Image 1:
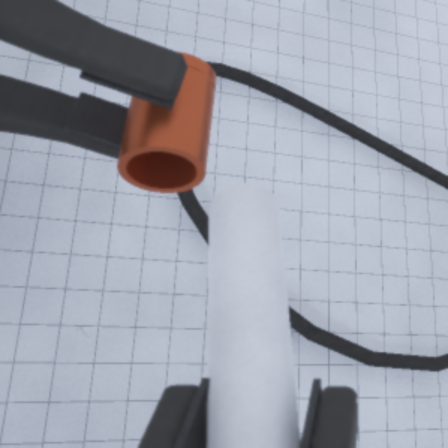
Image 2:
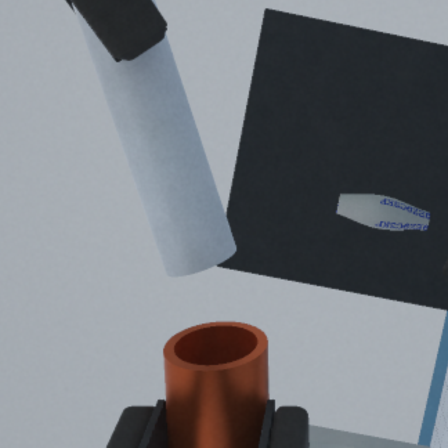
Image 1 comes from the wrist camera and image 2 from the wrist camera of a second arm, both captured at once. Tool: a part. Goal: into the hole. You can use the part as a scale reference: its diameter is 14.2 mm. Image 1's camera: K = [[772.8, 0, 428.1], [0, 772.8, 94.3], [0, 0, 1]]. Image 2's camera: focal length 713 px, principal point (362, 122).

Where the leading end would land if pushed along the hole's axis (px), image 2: (203, 303)
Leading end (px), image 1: (244, 208)
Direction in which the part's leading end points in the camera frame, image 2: [0.27, 0.95, 0.16]
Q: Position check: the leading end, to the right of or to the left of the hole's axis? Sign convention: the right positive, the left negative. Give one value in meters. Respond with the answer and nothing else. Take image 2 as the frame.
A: -0.002
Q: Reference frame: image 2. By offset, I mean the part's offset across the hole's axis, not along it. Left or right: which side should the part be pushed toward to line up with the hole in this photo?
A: right
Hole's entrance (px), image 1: (162, 170)
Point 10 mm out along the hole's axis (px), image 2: (214, 290)
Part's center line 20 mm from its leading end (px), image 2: (169, 164)
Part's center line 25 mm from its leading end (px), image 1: (248, 305)
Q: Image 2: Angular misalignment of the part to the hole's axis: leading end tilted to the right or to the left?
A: Right
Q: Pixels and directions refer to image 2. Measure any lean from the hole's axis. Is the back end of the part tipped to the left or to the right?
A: left
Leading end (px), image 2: (201, 260)
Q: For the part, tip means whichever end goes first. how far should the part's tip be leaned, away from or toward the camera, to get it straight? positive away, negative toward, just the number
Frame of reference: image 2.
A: +4.1°
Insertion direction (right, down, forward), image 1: [-0.08, -0.78, 0.62]
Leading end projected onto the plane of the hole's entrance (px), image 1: (247, 172)
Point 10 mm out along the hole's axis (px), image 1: (155, 211)
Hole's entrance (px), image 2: (216, 344)
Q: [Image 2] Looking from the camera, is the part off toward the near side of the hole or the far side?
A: Far side
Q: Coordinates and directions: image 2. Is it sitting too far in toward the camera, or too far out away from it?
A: Too far out away from it
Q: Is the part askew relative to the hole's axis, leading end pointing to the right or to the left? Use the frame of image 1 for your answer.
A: Left
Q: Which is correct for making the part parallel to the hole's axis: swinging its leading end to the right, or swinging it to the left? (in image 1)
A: Right
